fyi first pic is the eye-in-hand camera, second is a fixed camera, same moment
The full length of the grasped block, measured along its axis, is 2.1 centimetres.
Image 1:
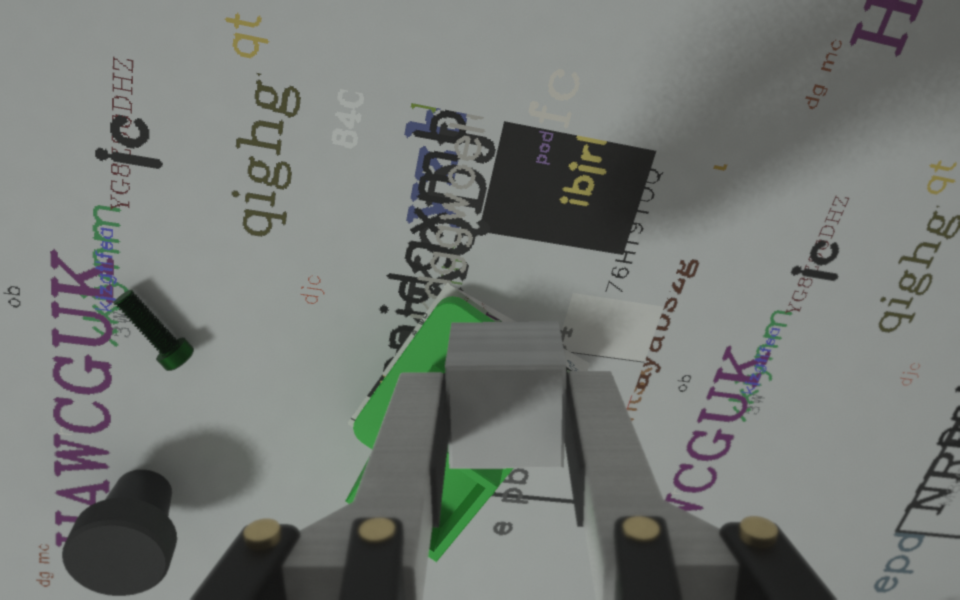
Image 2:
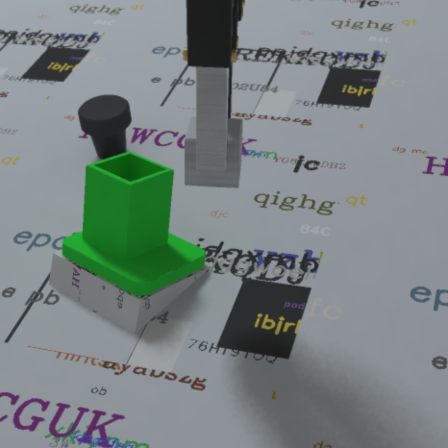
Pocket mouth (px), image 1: (420, 494)
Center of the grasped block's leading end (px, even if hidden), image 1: (505, 368)
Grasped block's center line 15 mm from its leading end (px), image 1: (505, 403)
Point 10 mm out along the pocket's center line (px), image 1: (411, 517)
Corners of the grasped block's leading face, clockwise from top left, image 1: (455, 324), (554, 323), (553, 411), (458, 411)
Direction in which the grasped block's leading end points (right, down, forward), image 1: [0.02, -0.36, 0.93]
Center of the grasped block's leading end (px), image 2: (213, 174)
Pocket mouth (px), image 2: (130, 167)
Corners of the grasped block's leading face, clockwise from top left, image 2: (191, 162), (239, 164), (237, 188), (186, 185)
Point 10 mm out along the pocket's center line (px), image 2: (131, 146)
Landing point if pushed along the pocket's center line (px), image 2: (211, 197)
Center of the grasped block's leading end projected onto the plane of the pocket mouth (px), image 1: (509, 351)
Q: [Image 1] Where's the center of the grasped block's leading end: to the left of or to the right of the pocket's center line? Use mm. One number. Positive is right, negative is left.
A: +9
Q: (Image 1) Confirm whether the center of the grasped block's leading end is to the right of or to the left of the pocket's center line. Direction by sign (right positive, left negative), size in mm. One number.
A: +9
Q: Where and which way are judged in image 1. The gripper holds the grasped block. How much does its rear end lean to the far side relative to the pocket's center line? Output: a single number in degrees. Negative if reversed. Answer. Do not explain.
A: +2
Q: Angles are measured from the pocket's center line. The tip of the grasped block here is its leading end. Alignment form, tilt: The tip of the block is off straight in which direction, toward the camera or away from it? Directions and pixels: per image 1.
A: The tip is off straight by 2° toward the camera.
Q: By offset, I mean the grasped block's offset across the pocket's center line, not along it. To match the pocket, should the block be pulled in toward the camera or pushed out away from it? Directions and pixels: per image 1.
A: Pushed out
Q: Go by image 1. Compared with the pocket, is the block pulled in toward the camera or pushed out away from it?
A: Pulled in
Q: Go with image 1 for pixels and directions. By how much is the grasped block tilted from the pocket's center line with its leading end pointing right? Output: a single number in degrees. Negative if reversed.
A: -7
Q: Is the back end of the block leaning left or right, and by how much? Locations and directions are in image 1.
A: Right, 7°
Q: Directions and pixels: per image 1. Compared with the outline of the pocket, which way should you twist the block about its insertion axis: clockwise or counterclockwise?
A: Twist it clockwise.
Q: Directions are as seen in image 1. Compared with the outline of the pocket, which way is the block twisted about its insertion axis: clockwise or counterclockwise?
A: It's twisted counterclockwise.
